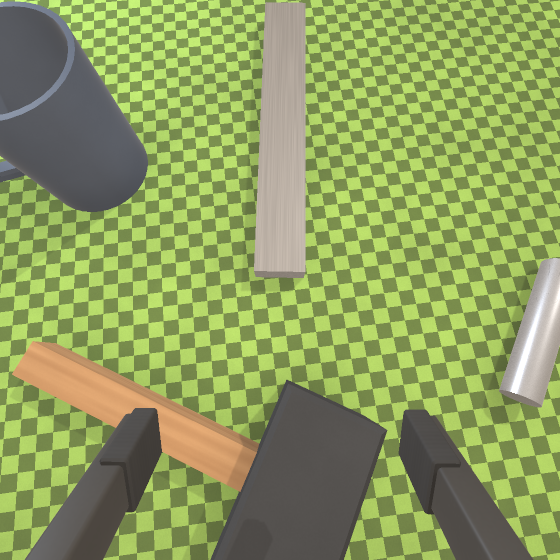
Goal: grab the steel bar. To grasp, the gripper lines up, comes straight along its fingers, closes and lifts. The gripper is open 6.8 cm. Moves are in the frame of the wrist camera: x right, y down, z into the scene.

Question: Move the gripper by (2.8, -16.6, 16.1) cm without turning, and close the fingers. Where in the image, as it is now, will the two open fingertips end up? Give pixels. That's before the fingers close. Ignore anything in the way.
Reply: (272, 121) and (359, 122)

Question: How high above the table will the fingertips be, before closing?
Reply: 1.4 cm

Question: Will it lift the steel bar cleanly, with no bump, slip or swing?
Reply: No.

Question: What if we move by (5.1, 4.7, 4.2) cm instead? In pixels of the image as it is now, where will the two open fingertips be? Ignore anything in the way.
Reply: (321, 496) and (486, 497)

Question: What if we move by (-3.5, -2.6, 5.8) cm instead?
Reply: (131, 316) and (277, 317)
